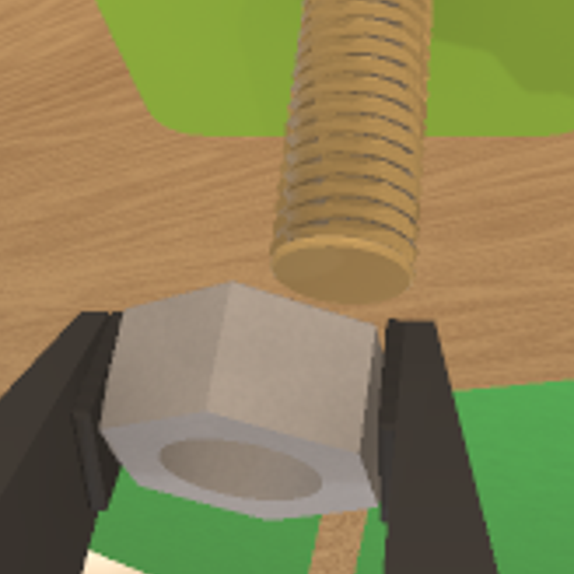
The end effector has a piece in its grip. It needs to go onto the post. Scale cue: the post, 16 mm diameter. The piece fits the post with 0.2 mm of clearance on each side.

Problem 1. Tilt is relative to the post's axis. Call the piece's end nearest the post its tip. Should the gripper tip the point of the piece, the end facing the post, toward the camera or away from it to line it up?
Toward the camera
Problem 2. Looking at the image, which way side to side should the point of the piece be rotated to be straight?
Left
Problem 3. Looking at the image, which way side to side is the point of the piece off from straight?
Right
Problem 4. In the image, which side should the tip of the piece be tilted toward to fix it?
Left
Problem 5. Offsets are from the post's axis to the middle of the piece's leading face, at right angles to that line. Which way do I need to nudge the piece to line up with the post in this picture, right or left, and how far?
Right, 7 mm
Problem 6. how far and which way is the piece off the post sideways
7 mm left
